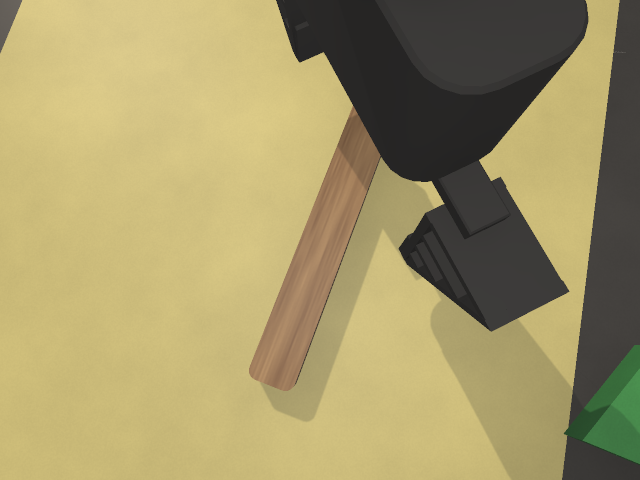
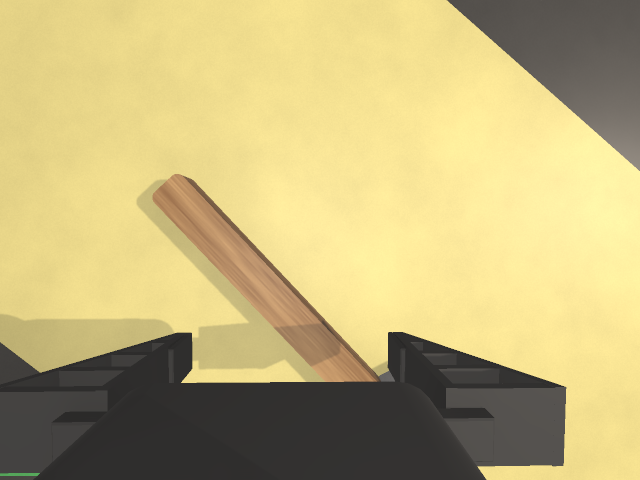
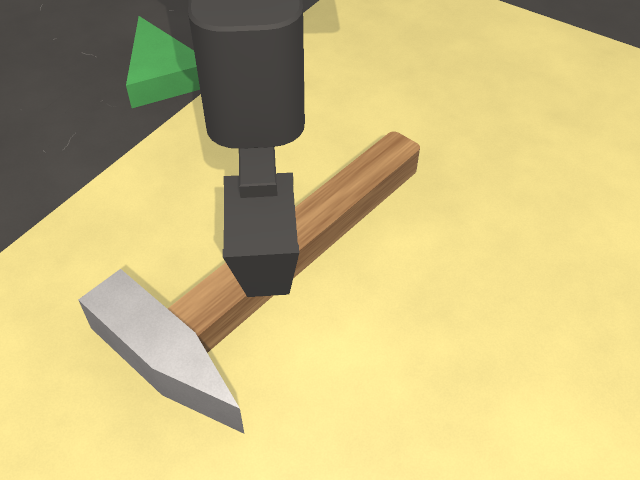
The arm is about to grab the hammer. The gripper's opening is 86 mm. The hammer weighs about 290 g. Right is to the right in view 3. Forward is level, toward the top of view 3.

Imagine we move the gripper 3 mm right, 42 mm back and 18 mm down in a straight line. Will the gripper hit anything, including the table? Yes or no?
No
